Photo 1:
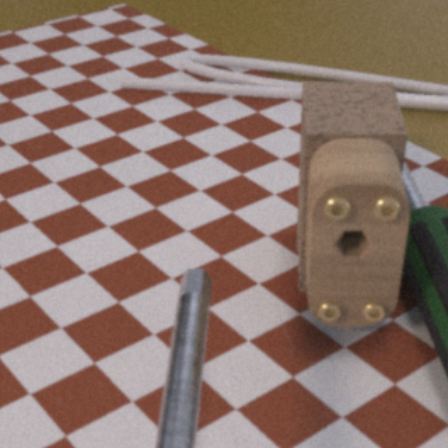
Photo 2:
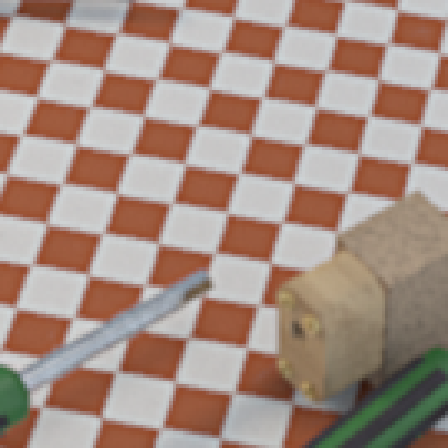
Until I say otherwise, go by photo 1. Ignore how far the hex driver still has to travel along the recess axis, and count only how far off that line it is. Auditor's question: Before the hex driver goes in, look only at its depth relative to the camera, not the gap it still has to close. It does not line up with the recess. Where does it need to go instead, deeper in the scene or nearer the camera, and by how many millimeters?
Nearer the camera, 6.0 mm

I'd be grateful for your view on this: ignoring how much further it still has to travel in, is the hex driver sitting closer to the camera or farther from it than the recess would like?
farther

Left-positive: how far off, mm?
36.0 mm

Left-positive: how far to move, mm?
-36.0 mm
